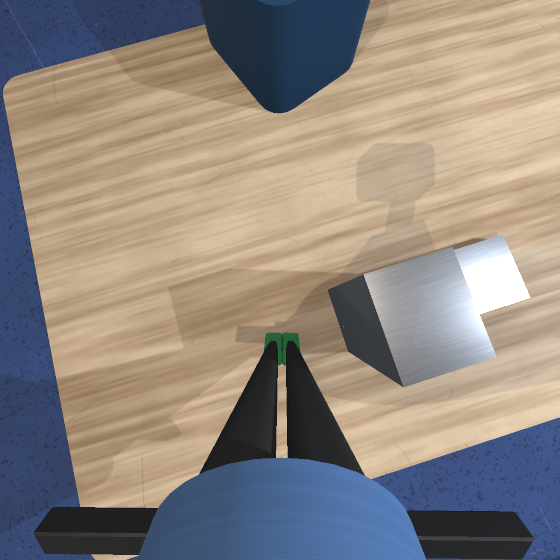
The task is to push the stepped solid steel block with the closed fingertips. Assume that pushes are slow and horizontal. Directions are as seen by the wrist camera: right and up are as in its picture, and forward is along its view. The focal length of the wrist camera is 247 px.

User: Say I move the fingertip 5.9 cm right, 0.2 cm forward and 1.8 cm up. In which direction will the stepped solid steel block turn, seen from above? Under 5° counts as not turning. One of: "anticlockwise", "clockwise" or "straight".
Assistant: straight
